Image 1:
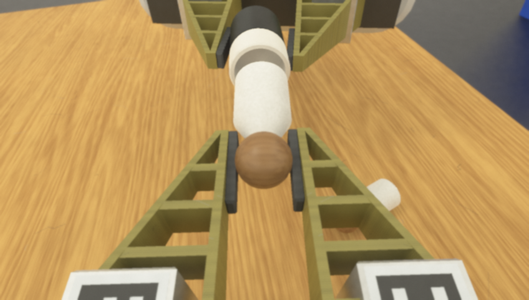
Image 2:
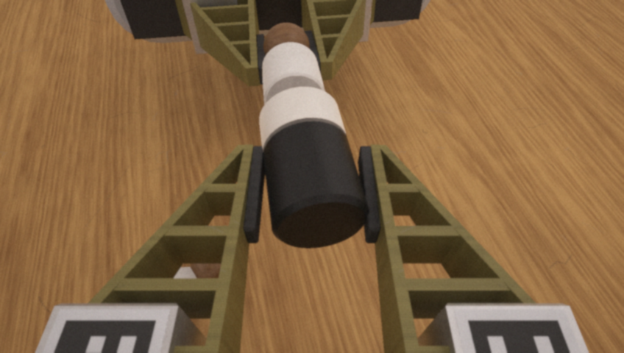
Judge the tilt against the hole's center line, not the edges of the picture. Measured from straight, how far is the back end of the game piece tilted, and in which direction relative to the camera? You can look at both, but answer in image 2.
7.5°, away from the camera
